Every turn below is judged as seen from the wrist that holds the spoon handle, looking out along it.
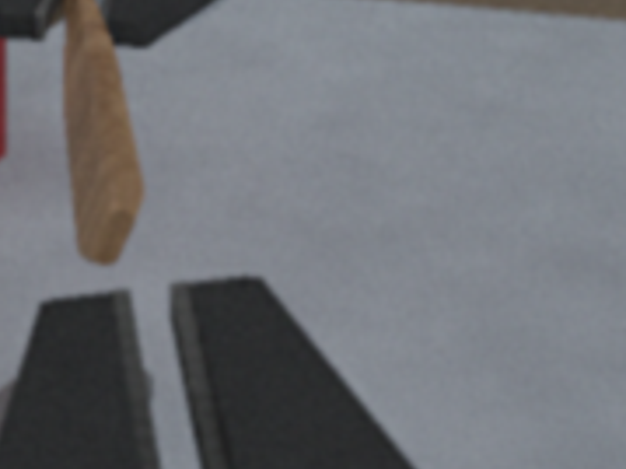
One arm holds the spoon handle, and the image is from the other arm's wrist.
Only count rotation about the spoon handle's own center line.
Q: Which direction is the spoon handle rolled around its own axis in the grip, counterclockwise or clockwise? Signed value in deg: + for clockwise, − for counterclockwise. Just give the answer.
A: -20

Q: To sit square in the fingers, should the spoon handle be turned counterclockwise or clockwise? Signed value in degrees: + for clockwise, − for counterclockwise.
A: 20
